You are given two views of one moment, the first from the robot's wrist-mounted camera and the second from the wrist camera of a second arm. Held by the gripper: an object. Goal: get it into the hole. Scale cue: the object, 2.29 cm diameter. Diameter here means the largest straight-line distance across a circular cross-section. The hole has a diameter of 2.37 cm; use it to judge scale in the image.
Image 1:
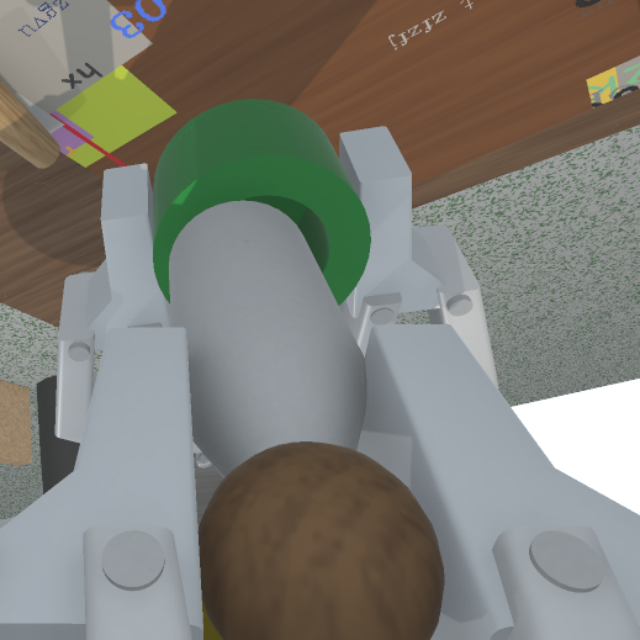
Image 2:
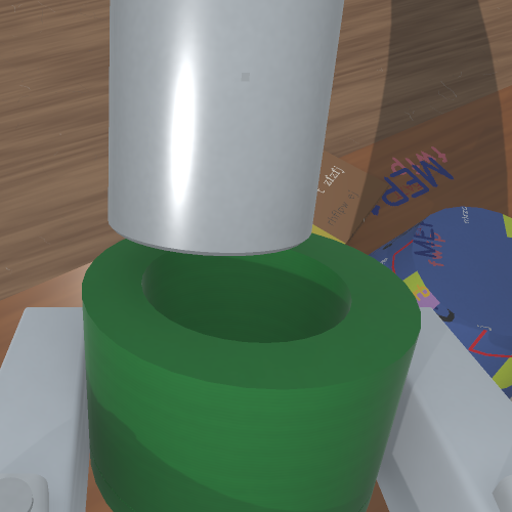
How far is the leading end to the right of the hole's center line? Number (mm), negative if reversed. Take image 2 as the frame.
-5
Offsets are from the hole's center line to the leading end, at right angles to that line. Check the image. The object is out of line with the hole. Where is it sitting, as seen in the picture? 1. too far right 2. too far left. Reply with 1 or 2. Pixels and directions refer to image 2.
2
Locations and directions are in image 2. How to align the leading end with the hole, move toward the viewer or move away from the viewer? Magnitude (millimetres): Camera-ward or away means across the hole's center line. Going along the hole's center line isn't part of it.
2 mm toward
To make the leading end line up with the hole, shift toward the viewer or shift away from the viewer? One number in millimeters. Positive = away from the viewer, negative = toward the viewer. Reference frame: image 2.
-2
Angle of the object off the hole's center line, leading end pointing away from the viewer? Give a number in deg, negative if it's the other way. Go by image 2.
-8
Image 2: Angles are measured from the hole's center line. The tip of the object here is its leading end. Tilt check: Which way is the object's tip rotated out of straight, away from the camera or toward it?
The tip is rotated 8° toward the camera.
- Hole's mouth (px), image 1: (260, 256)
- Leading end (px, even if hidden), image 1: (237, 265)
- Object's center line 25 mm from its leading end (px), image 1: (258, 346)
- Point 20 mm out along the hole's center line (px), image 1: (277, 328)
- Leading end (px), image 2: (207, 226)
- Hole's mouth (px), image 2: (243, 283)
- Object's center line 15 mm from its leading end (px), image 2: (217, 88)
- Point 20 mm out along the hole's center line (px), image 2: (262, 106)
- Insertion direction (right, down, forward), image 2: [0.00, 0.88, 0.48]
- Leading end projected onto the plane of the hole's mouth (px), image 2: (204, 272)
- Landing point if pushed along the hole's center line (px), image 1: (234, 246)
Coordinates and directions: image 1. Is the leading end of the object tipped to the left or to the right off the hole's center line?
Left
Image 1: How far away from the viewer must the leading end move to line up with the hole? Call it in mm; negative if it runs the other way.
3
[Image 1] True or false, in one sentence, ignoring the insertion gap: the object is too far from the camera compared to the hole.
False, it is not too far from the camera.
